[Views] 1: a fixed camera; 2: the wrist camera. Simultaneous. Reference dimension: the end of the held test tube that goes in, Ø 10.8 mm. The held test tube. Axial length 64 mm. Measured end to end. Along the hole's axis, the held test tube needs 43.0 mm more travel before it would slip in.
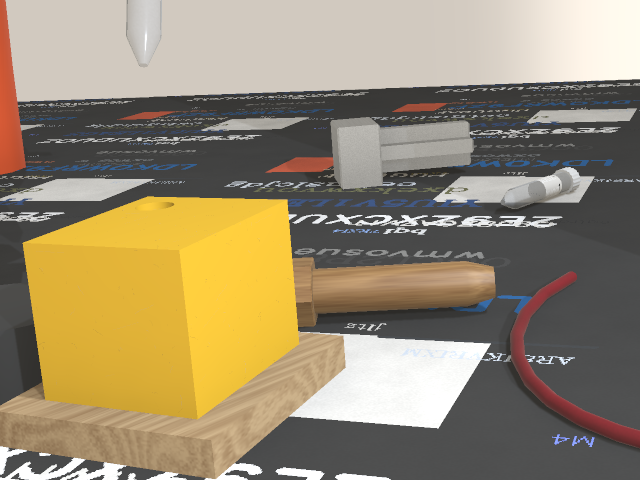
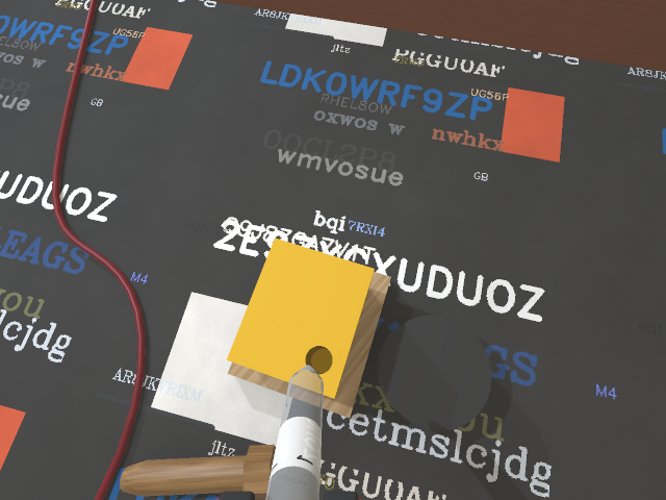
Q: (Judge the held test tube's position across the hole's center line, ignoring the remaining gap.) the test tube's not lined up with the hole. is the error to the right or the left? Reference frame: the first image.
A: to the right
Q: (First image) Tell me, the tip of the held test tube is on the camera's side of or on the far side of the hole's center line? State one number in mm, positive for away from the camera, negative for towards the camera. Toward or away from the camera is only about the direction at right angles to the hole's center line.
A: 3.2
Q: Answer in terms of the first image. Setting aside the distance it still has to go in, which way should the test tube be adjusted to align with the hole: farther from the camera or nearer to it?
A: Nearer
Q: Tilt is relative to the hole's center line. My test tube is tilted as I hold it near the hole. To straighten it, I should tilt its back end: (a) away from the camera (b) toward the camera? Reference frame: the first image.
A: b
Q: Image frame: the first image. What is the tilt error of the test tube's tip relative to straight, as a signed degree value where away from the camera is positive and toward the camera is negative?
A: -30°
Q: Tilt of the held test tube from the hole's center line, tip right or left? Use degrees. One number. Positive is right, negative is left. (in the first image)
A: -7
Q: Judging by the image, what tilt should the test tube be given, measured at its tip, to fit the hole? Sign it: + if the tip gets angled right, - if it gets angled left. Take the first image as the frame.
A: 7°
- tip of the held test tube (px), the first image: x=143, y=65
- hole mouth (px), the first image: x=154, y=206
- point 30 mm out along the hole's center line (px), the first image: x=143, y=109
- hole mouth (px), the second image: x=319, y=359
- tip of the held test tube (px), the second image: x=308, y=368
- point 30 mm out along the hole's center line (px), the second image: x=313, y=358
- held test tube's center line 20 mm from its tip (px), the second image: x=303, y=406
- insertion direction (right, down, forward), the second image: [0.04, 0.30, 0.95]
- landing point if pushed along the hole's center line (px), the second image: x=317, y=368
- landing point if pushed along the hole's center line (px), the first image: x=159, y=203
